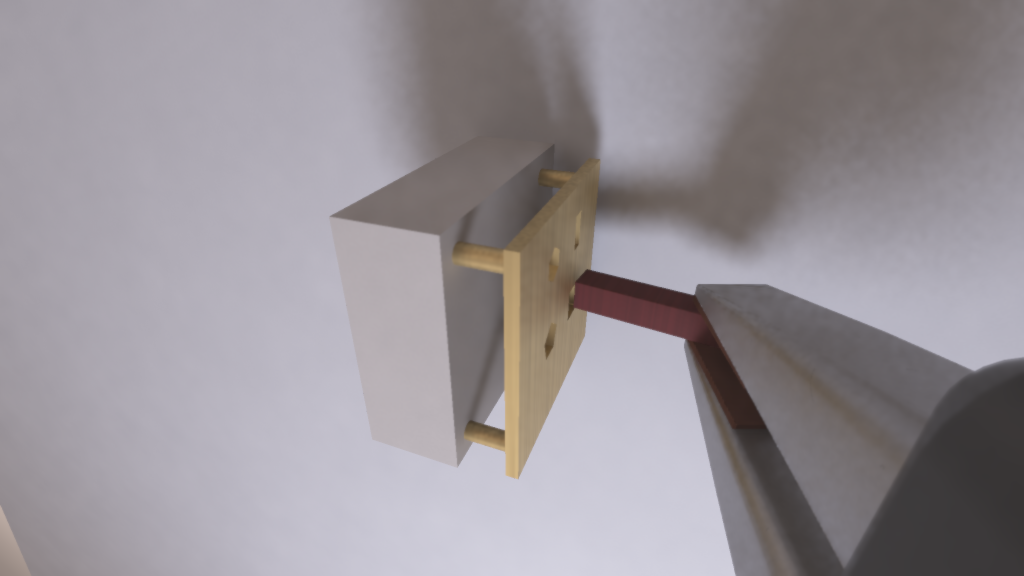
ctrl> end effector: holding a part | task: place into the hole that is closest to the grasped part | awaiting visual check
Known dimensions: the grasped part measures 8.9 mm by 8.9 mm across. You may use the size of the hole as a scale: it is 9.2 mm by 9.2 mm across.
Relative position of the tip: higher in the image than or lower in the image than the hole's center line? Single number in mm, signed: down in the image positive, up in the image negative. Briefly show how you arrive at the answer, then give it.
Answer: Tip at (580, 288), hole at (572, 299)
Gap along the axis ≈ 0.7 mm
Pushed straight in, it lands at (577, 287)
Its miss has a component of 12.6 px up in the image
Scale that way ≈ 3.46 px/mm
Offset = 12.6 / 3.46 = 3.6 mm
Answer: -3.6

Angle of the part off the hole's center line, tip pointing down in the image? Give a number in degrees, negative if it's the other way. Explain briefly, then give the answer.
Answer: Tip at (580, 288)
30 mm back along its center line: (684, 315)
If it were straight, that would be at (686, 308)
The difference has a component of 7.4 px down in the image
At about 3.7 px/mm, that's 7.4 / 3.7 = 2.0 mm
Its tail end leans asin(2.0 / 30) = 4° that way, so its tip points up in the image
Answer: -4

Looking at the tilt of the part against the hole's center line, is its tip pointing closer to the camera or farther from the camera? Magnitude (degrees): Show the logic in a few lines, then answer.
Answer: If it were straight, the part would be seen about 79° from end-on
It's seen about 72° from end-on
Its tail end leans 79 - 72 = 7° closer to the camera, so its tip points farther from the camera
Answer: Farther, 7°

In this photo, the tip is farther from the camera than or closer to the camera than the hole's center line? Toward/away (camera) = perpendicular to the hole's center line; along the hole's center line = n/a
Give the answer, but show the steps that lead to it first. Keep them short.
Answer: Tip at (580, 288), hole at (572, 299)
Gap along the axis ≈ 0.7 mm
Pushed straight in, it lands at (577, 287)
Its miss has a component of 2.3 px farther from the camera
Scale that way ≈ 0.69 px/mm
Offset = 2.3 / 0.69 = 3.3 mm
Answer: Farther

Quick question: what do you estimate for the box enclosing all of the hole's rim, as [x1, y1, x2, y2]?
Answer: [567, 278, 578, 321]
